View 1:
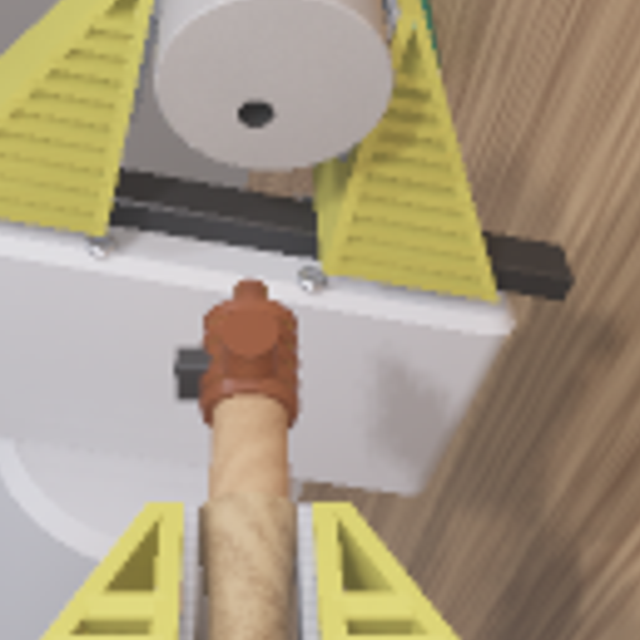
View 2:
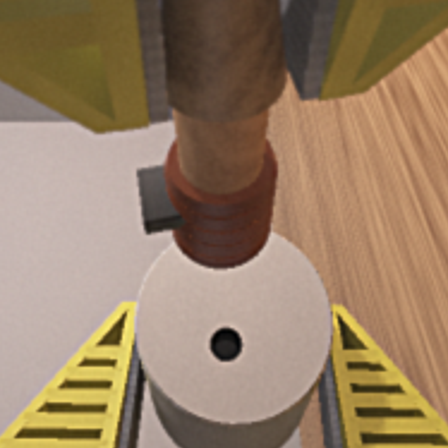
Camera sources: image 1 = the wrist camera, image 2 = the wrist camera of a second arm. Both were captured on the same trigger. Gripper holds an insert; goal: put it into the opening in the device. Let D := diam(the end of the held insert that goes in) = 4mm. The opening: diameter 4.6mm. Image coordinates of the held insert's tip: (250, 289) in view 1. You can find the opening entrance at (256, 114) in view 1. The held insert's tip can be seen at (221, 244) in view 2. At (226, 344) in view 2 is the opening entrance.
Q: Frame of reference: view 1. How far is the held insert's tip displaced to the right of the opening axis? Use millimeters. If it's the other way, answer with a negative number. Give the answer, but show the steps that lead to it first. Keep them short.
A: Tip at (250, 289), opening at (256, 114)
Gap along the axis ≈ 29.9 mm
Pushed straight in, it lands at (248, 111)
Its miss has a component of 7.7 px to the left
Scale that way ≈ 7.51 px/mm
Offset = 7.7 / 7.51 = 1.0 mm
Final answer: -1.0
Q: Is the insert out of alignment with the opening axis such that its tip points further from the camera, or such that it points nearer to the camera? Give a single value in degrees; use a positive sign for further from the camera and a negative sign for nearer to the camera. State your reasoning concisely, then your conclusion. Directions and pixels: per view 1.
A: If it were straight, the insert would be seen about 51° from end-on
It's seen about 52° from end-on
Its tail end leans 52 - 51 = 1° further from the camera, so its tip points nearer to the camera
Final answer: -1
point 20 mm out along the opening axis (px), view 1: (258, 226)
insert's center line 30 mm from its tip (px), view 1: (248, 552)
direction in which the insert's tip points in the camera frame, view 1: [0.02, -0.65, 0.76]
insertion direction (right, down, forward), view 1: [0.01, -0.64, 0.76]
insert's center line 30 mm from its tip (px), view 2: (221, 38)
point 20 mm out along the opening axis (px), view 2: (229, 286)
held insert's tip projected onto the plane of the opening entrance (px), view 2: (218, 342)
